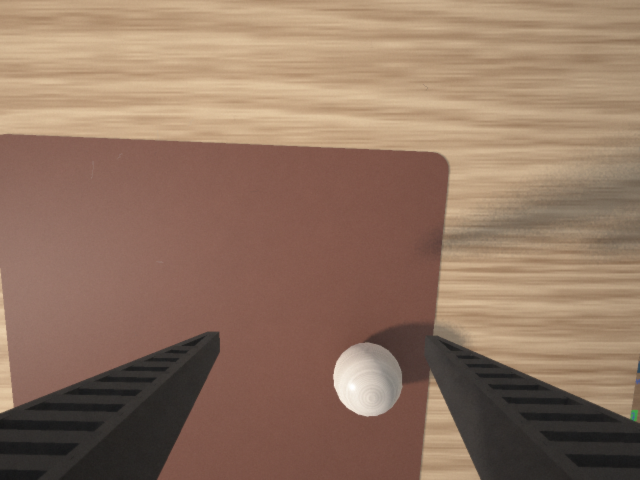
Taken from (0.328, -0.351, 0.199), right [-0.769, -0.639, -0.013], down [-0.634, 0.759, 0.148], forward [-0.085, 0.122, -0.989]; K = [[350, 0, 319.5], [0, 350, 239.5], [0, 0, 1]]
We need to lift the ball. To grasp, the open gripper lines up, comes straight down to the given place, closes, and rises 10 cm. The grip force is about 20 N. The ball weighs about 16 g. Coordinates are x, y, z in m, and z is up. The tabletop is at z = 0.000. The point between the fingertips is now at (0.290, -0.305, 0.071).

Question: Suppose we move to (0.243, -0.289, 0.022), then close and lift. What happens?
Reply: It's held firmly, and lifts cleanly.

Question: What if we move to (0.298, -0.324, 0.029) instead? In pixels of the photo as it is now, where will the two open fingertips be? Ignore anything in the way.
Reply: (255, 267) and (414, 269)

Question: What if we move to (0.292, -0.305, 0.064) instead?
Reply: (222, 331) and (417, 335)
